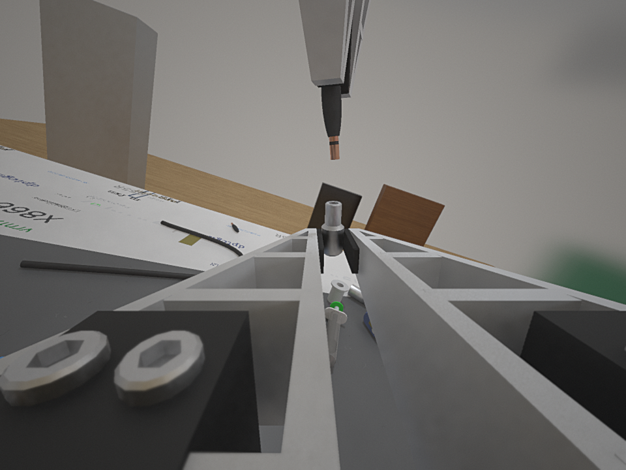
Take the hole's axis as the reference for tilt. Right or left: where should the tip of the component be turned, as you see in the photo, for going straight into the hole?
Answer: left
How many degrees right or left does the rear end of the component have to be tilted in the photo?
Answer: 5.7° right.
